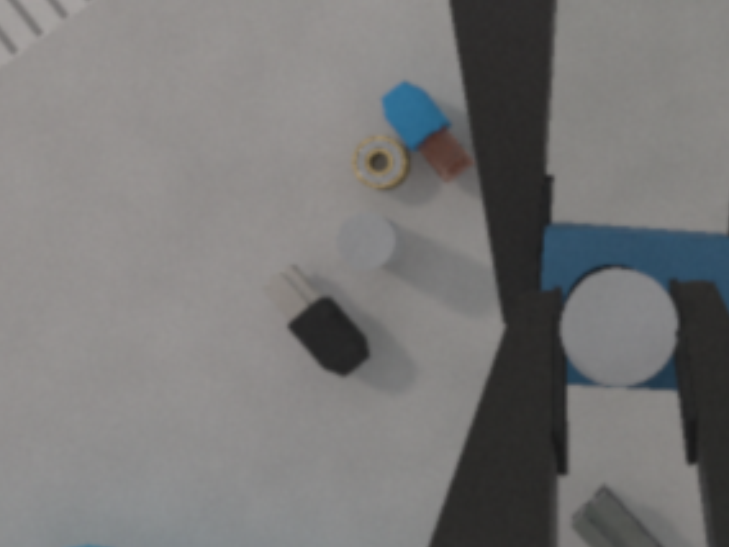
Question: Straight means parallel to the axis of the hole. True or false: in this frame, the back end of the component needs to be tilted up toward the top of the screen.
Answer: False
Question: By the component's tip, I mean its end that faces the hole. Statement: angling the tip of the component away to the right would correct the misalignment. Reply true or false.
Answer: true
